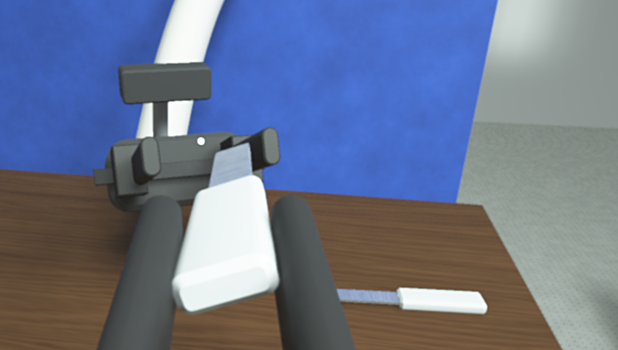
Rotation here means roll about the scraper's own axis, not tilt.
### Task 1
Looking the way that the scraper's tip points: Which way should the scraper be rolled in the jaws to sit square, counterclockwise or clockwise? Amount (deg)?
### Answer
Clockwise, 18 degrees

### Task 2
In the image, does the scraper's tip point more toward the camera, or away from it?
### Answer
Away

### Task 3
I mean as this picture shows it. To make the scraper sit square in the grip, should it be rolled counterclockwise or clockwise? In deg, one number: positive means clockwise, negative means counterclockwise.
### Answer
+18

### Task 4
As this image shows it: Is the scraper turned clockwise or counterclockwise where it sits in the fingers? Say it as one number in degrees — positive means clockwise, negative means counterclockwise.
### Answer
-18
